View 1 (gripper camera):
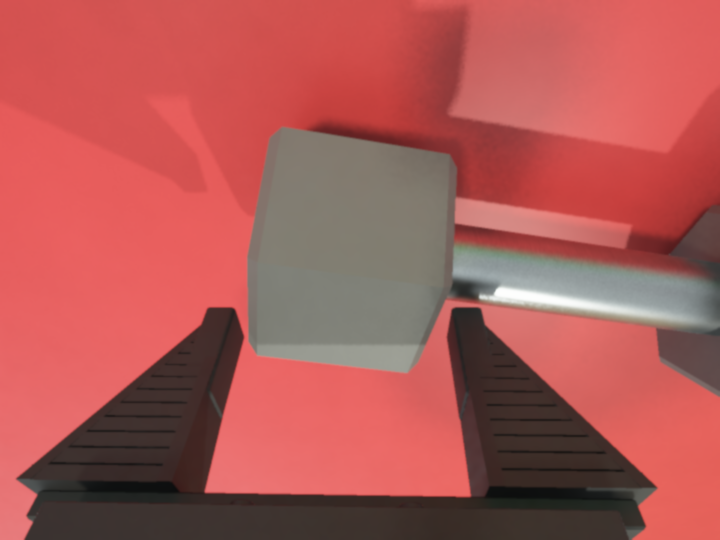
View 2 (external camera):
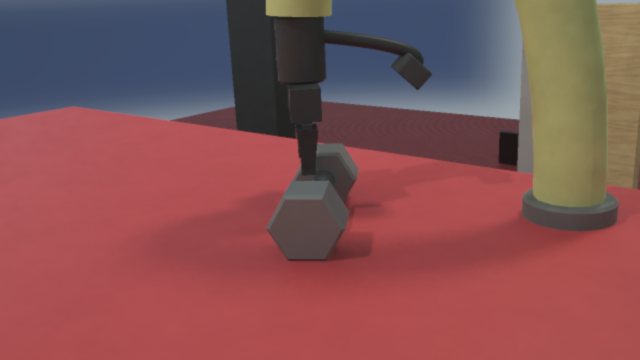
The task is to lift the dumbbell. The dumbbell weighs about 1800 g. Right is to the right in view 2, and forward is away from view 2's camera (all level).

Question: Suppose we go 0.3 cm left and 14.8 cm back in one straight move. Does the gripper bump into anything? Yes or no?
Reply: Yes
